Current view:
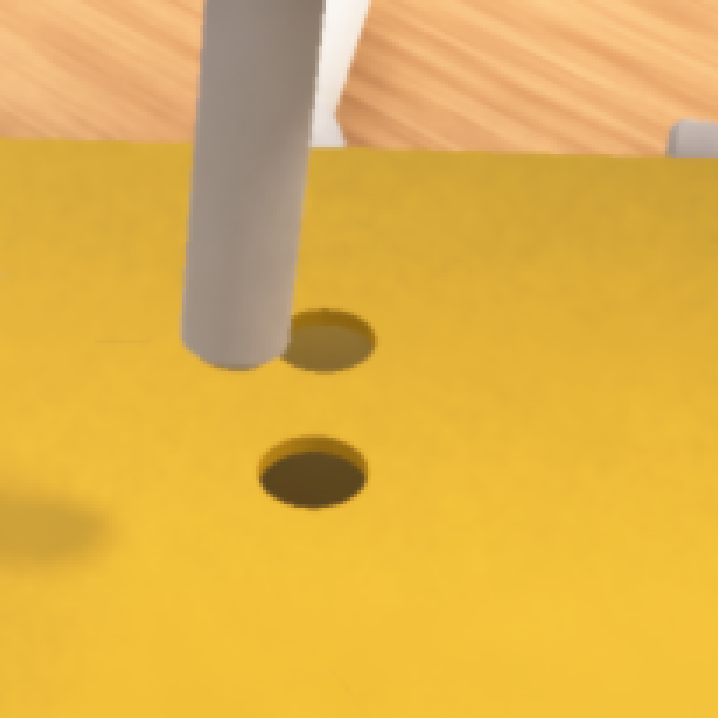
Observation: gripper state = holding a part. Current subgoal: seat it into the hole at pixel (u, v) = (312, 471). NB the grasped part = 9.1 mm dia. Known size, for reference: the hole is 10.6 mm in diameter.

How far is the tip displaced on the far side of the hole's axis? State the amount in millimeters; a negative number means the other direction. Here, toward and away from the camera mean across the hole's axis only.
-10

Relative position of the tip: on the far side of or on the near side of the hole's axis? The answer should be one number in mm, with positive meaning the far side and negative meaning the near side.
-10

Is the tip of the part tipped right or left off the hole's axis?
Left

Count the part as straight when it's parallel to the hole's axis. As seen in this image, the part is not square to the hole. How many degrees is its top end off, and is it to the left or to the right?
6 degrees, to the right

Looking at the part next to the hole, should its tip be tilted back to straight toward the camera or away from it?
Its tip should be tilted back away from the camera.

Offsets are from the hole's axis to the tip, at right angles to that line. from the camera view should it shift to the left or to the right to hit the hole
to the right

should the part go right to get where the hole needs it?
yes
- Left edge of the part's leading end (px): (194, 347)
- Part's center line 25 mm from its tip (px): (258, 72)
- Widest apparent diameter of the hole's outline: 111 px
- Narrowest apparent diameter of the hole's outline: 73 px
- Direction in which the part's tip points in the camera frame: [-0.09, 0.77, 0.63]
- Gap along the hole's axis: 22 mm
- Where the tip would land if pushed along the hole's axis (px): (239, 545)
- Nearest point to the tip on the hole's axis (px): (313, 277)
